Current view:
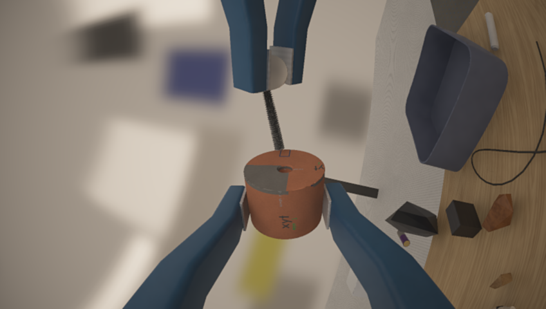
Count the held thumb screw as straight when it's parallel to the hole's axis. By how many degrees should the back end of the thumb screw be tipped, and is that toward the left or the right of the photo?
9°, toward the right.
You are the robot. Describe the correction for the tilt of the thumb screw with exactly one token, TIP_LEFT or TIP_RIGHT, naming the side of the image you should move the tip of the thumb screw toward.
TIP_LEFT
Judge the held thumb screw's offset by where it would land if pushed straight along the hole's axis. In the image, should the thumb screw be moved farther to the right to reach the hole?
Yes
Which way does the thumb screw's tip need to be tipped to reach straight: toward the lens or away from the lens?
Away from the lens, by 10°.
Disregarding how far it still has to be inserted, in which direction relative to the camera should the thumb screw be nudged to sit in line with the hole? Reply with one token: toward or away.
toward
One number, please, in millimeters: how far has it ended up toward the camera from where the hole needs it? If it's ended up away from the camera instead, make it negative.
-17.2 mm
